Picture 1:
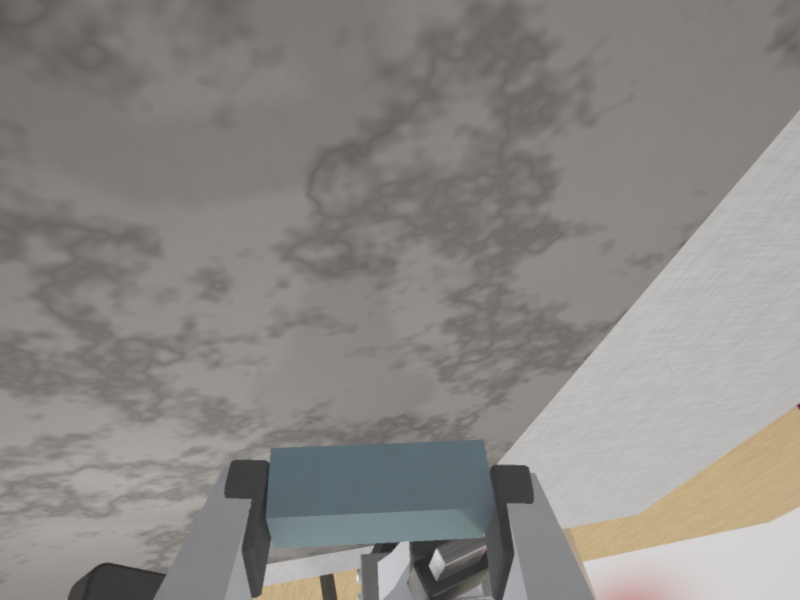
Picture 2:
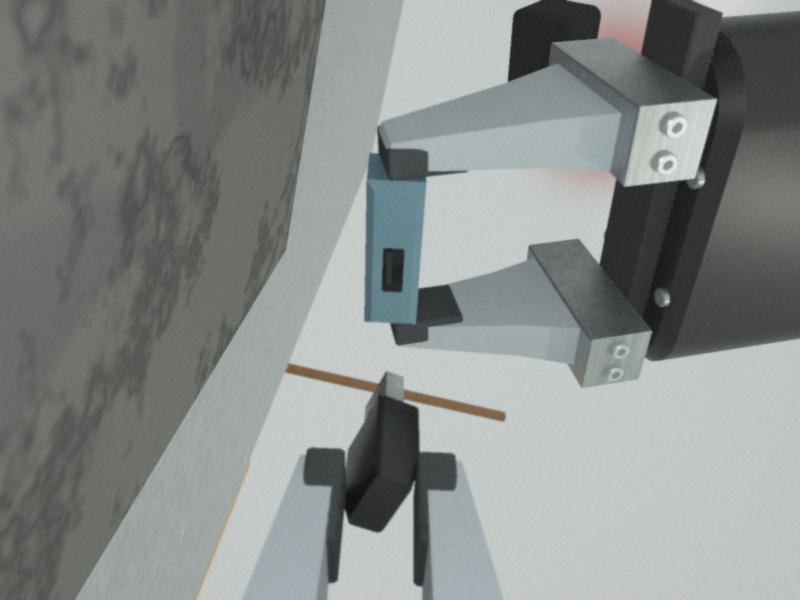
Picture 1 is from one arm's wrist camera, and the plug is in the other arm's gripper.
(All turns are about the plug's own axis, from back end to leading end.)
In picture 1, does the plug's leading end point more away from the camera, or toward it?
toward
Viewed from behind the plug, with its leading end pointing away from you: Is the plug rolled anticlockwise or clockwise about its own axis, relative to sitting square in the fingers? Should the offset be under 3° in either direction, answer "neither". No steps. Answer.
clockwise
